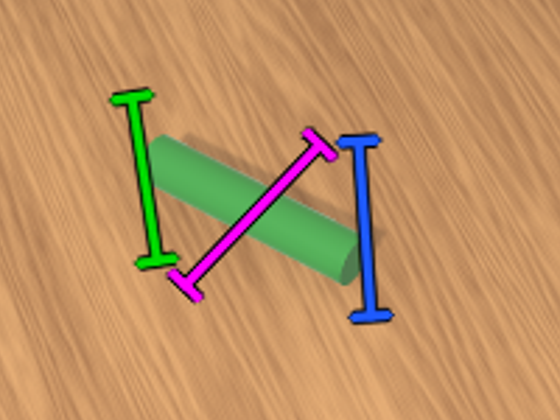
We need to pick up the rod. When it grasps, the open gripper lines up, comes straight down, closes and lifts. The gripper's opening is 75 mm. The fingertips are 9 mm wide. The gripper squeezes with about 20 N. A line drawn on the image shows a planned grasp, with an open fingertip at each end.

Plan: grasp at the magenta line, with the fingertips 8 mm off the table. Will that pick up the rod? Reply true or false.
true
